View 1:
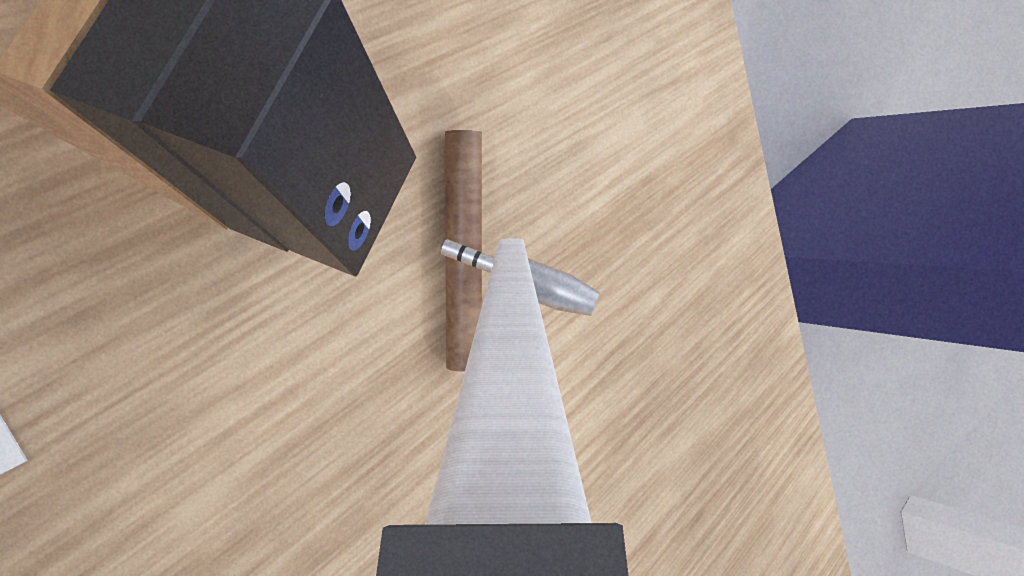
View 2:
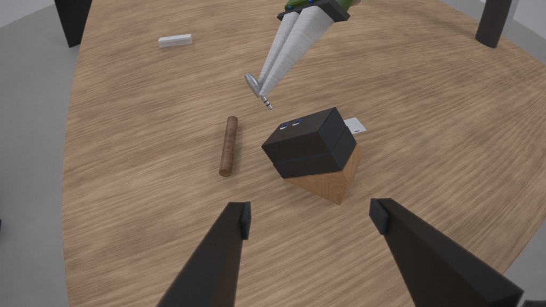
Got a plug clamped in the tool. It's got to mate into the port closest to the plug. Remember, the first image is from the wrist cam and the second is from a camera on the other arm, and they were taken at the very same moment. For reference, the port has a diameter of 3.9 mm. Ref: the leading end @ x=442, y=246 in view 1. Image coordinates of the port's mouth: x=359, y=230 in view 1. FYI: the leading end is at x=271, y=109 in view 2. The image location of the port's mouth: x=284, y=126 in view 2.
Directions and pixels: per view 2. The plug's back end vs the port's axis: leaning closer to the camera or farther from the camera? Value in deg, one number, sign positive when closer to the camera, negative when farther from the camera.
-0.5

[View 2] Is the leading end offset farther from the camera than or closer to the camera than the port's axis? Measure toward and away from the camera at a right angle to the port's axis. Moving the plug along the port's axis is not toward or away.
closer

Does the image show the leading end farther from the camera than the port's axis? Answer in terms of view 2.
no

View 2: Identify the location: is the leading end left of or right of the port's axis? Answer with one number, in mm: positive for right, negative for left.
-1.4

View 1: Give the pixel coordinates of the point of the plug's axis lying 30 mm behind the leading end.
x=573, y=295

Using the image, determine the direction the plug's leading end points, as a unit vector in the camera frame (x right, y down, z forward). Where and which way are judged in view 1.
[-0.92, -0.35, 0.18]

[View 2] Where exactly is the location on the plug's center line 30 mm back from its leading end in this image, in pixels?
x=250, y=79

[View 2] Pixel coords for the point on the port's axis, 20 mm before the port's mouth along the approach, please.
x=271, y=106

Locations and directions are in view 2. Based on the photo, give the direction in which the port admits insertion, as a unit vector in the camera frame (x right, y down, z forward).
[0.54, 0.77, 0.35]

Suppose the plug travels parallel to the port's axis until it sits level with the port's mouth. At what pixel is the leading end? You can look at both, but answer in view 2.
x=283, y=127

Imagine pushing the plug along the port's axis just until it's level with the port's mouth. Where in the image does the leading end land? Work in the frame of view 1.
x=364, y=216
